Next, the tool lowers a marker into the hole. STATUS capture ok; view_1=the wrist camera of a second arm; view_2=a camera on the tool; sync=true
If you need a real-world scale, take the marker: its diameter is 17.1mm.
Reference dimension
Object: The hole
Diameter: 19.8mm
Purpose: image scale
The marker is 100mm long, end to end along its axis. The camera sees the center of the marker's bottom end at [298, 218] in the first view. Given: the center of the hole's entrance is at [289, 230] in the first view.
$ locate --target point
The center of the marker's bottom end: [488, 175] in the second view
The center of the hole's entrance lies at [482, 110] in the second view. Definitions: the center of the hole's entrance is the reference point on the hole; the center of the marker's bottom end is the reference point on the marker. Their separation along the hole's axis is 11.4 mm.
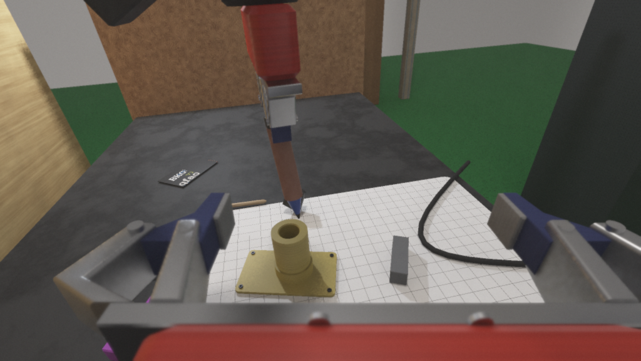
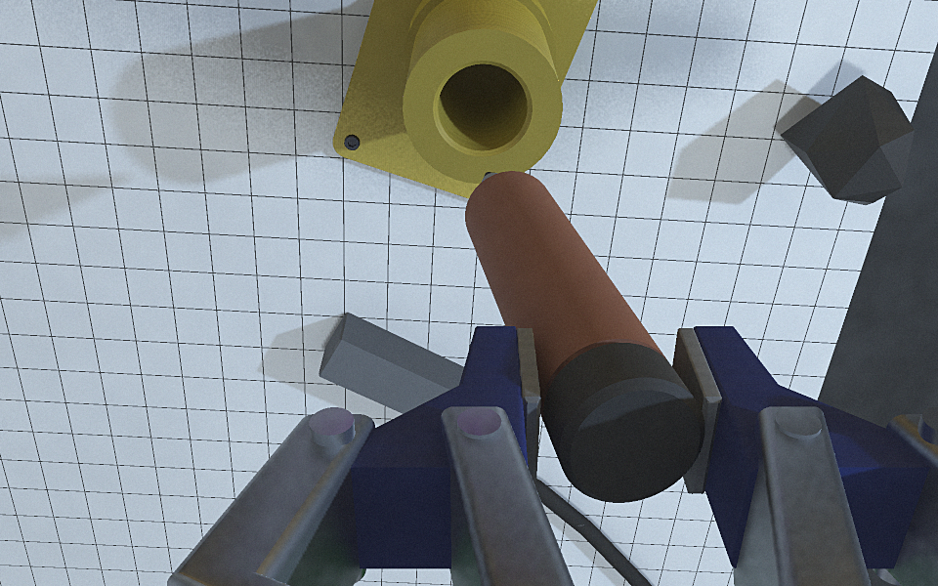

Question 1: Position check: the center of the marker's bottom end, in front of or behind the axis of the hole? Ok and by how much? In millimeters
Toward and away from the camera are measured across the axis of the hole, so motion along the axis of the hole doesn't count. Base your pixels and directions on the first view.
2 mm behind
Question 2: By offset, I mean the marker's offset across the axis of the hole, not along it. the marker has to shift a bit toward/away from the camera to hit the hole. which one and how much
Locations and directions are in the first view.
toward, 2 mm
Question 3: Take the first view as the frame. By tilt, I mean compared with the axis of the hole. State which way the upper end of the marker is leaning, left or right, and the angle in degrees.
Left, 6 degrees
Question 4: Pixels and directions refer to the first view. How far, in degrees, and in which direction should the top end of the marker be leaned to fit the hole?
6° to the right
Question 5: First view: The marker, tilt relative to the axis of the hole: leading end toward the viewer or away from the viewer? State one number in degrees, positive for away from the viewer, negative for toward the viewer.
-8
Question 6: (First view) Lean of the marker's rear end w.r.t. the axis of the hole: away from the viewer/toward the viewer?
away
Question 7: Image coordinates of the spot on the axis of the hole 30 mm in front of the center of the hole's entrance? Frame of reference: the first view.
[285, 205]
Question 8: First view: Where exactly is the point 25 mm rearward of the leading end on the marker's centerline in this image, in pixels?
[293, 195]
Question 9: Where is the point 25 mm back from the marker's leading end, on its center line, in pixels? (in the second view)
[510, 216]
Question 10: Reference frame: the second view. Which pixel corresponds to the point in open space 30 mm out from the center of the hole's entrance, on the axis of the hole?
[485, 161]
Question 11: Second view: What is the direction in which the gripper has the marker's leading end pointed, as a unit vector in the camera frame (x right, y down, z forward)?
[-0.14, -0.42, 0.89]
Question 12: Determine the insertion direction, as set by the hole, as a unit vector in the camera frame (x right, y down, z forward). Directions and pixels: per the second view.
[0.00, -0.51, 0.86]
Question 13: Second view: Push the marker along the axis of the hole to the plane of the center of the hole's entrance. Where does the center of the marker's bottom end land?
[487, 155]
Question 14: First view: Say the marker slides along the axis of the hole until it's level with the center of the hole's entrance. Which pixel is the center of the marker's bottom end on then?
[299, 227]
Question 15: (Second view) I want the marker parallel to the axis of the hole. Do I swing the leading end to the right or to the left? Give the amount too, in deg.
9° right
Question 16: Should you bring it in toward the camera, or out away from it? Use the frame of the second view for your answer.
In toward the camera
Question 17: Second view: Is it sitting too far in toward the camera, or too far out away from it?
Too far out away from it
